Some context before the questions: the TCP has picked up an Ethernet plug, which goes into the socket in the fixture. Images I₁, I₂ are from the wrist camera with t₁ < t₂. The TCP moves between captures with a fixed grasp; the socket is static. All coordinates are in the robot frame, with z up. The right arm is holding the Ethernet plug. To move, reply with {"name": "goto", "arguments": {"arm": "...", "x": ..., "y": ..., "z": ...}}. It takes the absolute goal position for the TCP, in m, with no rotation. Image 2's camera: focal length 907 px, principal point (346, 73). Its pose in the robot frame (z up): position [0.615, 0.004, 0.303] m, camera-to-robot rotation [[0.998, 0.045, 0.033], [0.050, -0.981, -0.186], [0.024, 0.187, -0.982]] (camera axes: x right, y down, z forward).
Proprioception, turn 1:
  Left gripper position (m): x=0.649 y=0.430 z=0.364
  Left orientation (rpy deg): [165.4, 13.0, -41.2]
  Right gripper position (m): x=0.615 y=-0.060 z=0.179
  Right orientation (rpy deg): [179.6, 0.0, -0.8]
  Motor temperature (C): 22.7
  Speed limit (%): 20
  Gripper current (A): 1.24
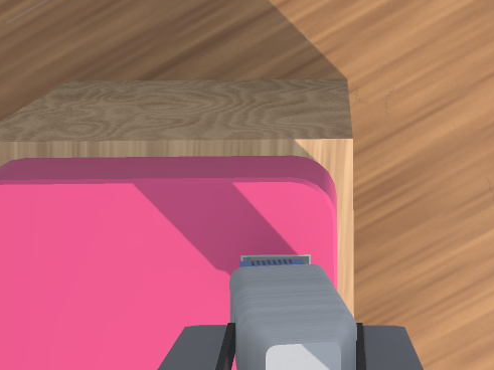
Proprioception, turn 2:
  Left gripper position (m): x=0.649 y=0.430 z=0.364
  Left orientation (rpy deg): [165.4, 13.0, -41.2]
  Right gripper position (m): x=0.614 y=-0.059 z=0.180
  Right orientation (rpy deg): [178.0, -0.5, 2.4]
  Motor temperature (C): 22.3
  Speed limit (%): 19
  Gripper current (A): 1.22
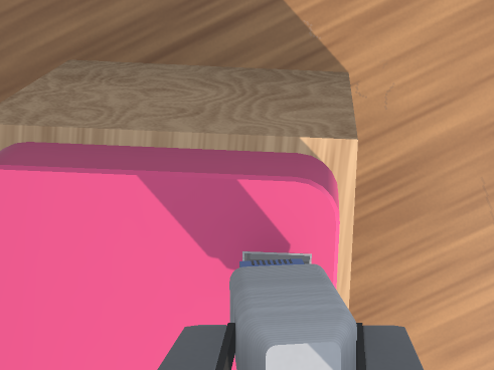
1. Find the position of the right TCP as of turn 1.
x=0.615 y=-0.060 z=0.179
